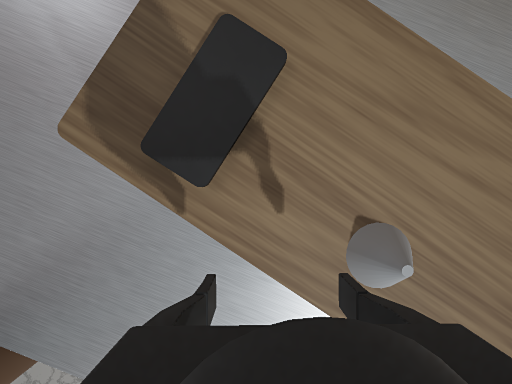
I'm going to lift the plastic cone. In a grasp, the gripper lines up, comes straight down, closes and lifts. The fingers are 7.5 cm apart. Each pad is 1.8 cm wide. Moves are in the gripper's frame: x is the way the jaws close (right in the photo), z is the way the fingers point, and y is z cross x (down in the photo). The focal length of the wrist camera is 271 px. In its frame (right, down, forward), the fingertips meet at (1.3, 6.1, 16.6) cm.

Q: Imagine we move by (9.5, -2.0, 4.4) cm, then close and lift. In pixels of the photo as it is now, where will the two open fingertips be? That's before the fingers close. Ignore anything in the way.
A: (346, 242) and (443, 242)

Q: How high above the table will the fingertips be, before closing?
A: 2.8 cm

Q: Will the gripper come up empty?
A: Yes.
